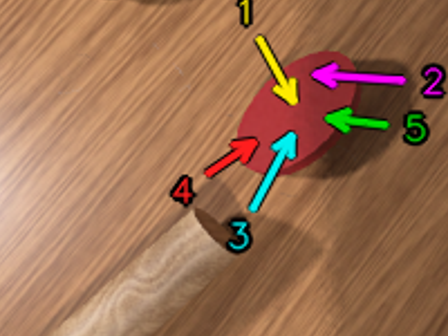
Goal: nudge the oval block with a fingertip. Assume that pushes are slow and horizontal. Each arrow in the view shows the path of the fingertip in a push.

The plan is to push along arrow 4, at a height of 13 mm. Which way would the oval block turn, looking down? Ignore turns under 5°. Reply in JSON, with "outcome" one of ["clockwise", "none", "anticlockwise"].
{"outcome": "none"}

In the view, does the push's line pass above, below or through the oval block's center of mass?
Through it

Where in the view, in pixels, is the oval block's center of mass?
(301, 114)

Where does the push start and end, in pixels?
From (208, 173) to (253, 142)
